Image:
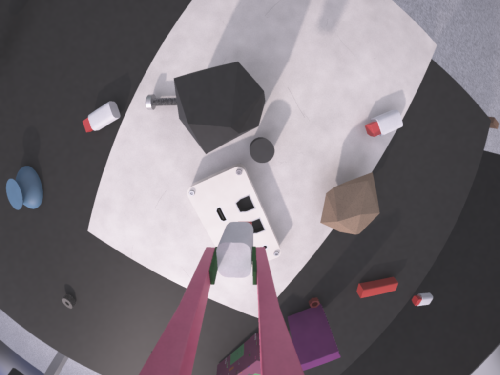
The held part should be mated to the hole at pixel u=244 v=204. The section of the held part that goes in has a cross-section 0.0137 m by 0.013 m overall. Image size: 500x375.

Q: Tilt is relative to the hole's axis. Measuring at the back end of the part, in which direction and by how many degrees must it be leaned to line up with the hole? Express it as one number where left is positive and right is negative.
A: -4°

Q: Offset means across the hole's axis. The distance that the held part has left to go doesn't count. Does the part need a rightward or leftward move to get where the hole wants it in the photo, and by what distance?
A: Rightward, 2.6 mm

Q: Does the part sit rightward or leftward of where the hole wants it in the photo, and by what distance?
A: Leftward, 2.6 mm

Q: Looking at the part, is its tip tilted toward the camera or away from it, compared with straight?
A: away

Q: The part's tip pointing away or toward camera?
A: away

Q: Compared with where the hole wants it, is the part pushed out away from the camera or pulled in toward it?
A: Pulled in

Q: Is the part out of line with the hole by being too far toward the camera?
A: Yes

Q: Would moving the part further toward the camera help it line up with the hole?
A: No

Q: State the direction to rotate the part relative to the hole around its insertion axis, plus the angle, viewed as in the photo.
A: counterclockwise, 23°
